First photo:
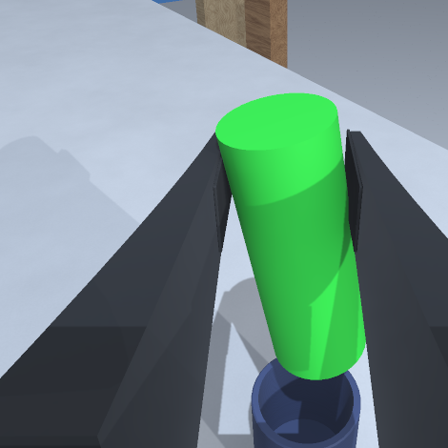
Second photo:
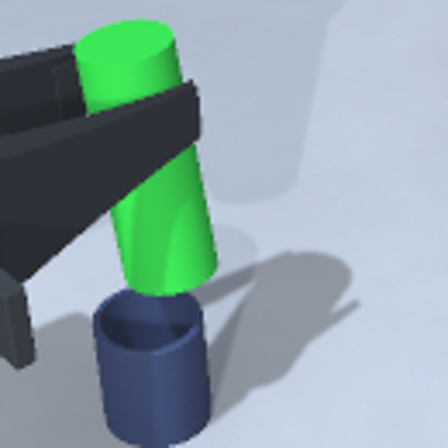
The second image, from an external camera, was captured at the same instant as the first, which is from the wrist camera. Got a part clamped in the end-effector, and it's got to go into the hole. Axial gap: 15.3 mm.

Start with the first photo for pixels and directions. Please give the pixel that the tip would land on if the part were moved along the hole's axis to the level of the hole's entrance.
(317,373)
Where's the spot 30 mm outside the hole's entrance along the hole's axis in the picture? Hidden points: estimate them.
(308,321)
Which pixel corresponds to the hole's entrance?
(305,395)
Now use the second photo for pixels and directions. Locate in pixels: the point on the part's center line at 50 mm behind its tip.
(137,105)
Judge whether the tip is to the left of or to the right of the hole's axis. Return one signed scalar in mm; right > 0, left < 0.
8
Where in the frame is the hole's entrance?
(147,317)
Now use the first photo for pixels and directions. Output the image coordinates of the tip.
(319,338)
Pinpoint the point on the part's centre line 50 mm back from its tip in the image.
(290,190)
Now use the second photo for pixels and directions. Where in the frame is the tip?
(171,269)
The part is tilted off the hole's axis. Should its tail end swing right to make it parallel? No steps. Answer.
yes
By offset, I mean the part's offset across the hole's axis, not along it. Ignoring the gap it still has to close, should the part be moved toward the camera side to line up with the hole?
Yes
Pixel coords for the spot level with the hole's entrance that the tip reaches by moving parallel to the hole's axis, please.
(176,313)
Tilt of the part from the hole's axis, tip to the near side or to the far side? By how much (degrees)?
near side, 8°
